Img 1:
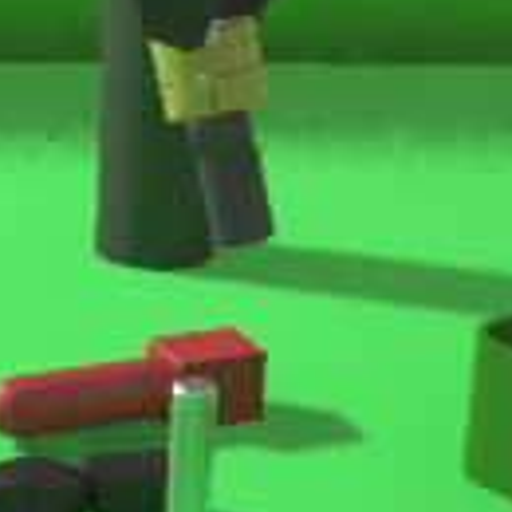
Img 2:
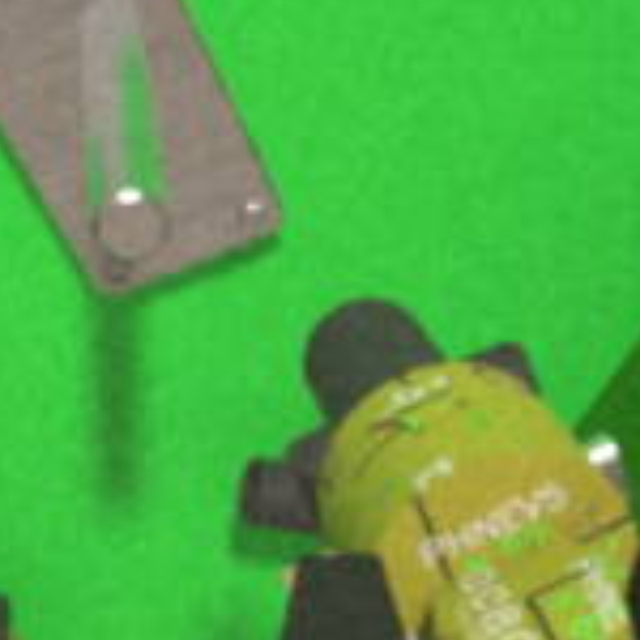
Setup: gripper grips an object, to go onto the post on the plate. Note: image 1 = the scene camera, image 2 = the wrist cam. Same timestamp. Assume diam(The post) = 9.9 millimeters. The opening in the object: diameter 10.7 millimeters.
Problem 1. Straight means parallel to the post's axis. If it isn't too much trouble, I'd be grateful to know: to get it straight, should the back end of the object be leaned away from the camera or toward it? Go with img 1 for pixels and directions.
Toward

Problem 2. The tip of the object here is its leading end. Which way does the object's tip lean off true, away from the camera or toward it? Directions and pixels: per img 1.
Toward

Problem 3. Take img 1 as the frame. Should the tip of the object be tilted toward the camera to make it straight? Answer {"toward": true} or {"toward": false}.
{"toward": false}

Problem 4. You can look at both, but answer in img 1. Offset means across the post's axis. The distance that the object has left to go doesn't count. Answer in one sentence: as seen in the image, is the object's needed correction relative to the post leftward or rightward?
Its needed correction is leftward.

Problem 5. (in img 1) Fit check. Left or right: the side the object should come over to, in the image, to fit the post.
Left

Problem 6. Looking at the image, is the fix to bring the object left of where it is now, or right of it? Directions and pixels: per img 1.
The fix is to bring it left.

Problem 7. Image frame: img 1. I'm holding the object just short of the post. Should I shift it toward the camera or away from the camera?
I should shift it toward the camera.

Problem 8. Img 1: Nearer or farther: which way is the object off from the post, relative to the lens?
Farther

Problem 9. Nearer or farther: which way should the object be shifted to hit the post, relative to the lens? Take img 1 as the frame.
Nearer

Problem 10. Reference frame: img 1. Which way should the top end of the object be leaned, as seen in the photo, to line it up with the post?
Right

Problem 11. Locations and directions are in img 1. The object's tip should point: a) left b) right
a
